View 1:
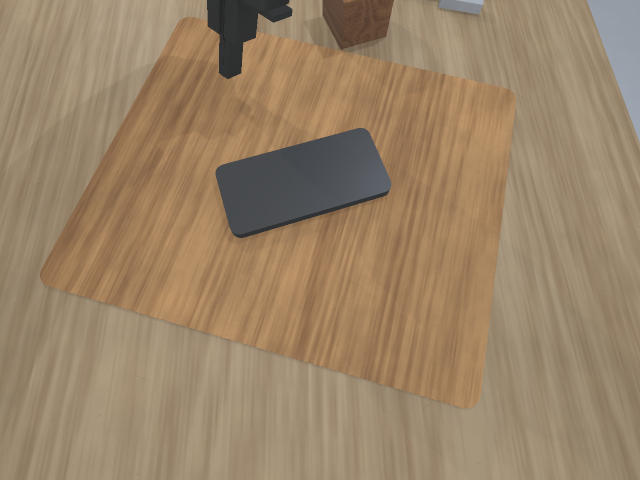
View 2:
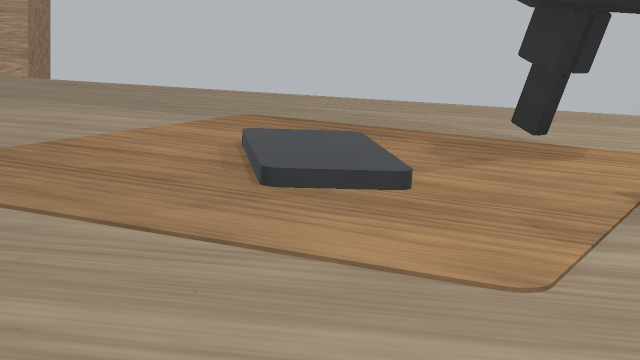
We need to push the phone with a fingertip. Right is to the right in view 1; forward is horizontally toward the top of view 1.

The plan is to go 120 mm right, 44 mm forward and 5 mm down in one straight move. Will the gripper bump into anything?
Yes.
